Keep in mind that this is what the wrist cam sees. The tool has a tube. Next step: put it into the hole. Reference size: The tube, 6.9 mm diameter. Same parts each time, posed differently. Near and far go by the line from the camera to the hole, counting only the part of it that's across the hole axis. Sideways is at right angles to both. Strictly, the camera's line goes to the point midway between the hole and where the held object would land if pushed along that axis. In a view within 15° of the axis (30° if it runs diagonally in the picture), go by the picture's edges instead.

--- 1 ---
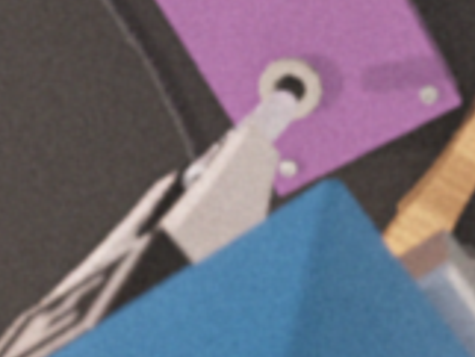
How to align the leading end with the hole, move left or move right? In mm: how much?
0.0 mm
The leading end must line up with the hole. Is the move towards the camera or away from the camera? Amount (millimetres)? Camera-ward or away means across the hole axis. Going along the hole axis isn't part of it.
Towards, 1.7 mm
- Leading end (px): [282, 106]
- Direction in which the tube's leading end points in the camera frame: [0.13, -0.28, 0.95]

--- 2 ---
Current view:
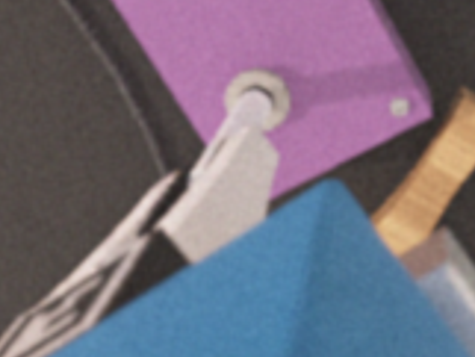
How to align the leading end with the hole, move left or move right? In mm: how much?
0.0 mm
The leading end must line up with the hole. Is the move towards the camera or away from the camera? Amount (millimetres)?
0.0 mm
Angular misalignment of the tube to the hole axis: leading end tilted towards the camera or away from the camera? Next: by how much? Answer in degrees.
0°
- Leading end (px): [255, 105]
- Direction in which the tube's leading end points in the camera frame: [-0.02, -0.29, 0.96]

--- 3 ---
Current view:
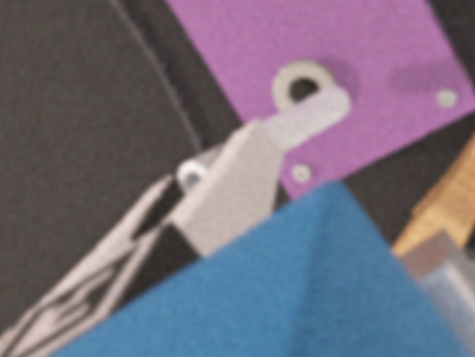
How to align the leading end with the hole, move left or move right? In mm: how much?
Left, 7.0 mm
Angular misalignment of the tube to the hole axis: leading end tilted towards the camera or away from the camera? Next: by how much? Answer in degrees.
Towards, 11°
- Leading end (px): [335, 102]
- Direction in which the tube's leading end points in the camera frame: [0.42, -0.29, 0.86]

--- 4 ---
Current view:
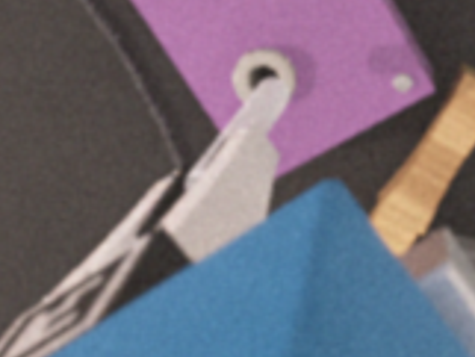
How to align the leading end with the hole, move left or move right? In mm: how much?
Left, 3.3 mm
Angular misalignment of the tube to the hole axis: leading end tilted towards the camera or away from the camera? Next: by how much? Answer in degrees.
Towards, 6°
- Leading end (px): [274, 93]
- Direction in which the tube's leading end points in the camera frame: [0.08, -0.36, 0.93]

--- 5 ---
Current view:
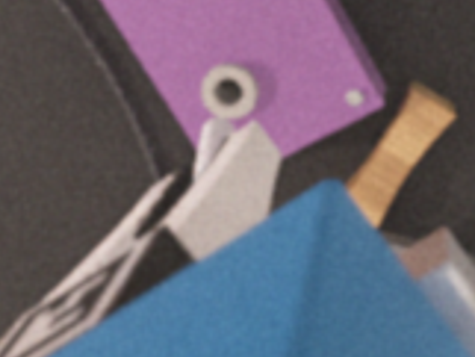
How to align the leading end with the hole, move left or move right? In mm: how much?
Left, 3.5 mm
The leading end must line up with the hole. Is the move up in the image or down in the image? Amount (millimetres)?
Up, 0.6 mm
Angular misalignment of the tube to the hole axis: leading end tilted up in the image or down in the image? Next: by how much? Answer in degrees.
Down, 8°
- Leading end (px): [219, 132]
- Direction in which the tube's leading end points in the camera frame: [-0.21, -0.15, 0.97]

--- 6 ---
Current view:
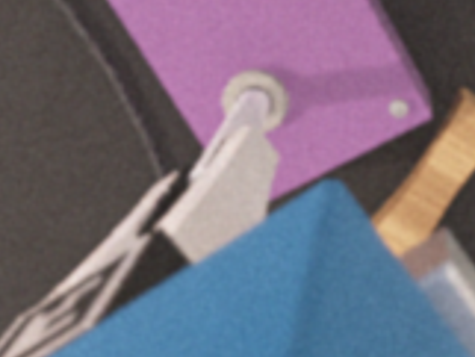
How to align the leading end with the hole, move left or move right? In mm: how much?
0.0 mm
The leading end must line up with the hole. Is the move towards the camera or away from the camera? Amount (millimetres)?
0.0 mm
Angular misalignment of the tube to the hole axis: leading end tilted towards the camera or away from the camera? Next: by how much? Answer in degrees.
0°
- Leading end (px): [254, 104]
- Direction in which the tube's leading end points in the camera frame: [-0.03, -0.30, 0.95]

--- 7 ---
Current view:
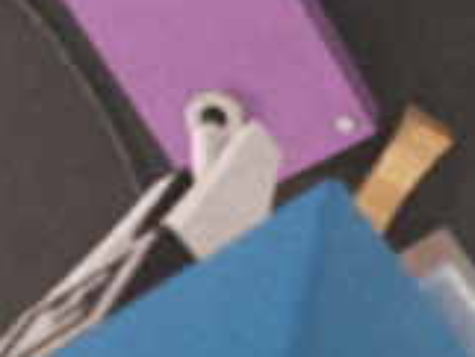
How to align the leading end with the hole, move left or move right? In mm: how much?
Left, 3.7 mm
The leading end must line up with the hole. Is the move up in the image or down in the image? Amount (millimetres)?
Down, 2.5 mm
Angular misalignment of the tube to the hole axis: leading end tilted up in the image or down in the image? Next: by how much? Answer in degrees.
Down, 10°
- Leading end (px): [209, 138]
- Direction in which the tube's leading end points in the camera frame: [-0.26, -0.12, 0.96]

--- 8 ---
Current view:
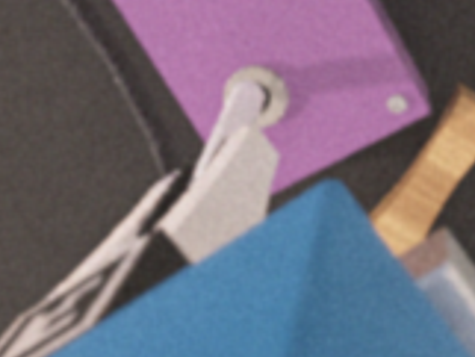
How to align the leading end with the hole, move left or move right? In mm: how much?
Right, 1.7 mm
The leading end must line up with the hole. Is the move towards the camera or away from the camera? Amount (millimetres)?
Away, 1.0 mm
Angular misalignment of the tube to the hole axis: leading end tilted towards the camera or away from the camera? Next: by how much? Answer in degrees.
Towards, 2°
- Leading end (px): [247, 96]
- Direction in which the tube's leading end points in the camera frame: [-0.06, -0.35, 0.94]
